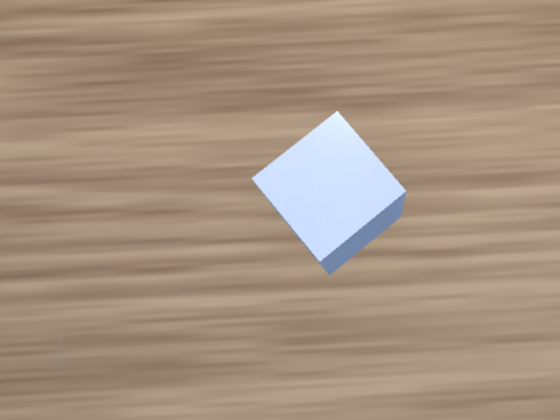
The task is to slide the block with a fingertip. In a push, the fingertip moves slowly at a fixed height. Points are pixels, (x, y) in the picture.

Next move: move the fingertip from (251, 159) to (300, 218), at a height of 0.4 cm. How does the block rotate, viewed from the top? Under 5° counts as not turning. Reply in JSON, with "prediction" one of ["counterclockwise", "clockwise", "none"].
{"prediction": "counterclockwise"}
